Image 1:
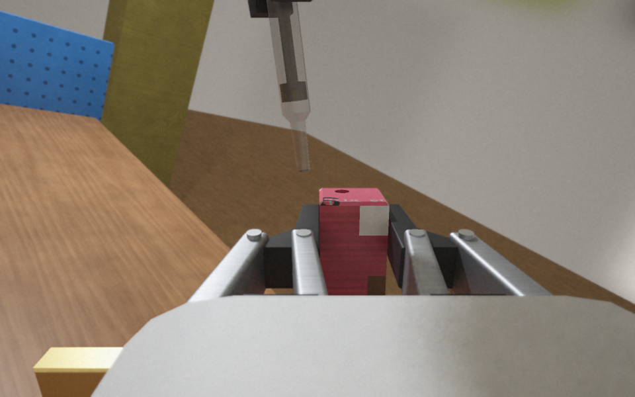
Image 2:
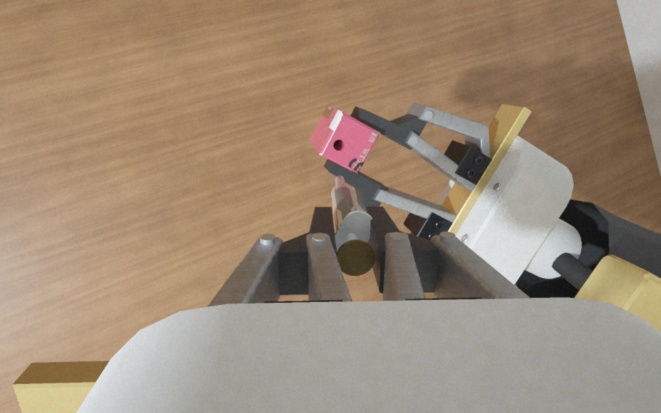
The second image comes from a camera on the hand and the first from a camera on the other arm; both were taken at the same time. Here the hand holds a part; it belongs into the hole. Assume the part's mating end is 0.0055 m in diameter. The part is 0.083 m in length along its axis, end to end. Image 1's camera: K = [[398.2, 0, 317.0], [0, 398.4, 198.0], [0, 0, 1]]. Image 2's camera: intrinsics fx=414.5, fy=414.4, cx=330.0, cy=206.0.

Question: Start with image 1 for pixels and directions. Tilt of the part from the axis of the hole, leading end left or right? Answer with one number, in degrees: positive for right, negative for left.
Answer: 7

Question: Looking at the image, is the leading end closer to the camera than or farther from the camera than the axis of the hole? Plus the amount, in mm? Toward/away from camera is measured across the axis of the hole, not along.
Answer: Closer, 7 mm

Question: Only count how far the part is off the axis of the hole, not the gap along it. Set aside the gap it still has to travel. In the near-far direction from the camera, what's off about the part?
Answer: It's too near the camera.

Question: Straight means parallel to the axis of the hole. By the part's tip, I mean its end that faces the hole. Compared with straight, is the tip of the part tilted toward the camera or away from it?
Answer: The tip is tilted 3° toward the camera.

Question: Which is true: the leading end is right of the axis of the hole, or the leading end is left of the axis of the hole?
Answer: Left

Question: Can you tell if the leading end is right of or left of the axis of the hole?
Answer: Left

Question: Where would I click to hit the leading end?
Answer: (303, 170)

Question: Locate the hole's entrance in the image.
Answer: (342, 191)

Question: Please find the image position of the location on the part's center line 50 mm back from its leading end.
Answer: (285, 25)

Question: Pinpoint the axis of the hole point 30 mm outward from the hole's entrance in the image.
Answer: (343, 112)

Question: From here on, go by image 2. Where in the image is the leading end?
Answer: (339, 179)

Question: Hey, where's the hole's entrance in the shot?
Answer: (338, 145)

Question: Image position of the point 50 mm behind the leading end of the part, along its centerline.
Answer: (347, 218)

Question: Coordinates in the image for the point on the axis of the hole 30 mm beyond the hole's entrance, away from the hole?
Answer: (349, 154)

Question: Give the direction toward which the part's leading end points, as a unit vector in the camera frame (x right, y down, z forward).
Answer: [-0.04, -0.36, 0.93]

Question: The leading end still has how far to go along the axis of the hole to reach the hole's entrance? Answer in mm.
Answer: 9 mm

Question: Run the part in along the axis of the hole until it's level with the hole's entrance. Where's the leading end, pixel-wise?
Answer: (336, 175)

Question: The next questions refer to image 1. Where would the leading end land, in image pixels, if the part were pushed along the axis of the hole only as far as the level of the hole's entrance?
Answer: (304, 195)

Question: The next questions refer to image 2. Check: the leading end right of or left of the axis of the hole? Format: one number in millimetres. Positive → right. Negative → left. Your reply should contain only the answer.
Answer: -1

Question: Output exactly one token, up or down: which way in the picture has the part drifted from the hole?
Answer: down

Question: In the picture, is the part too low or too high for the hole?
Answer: It's too low in the picture.
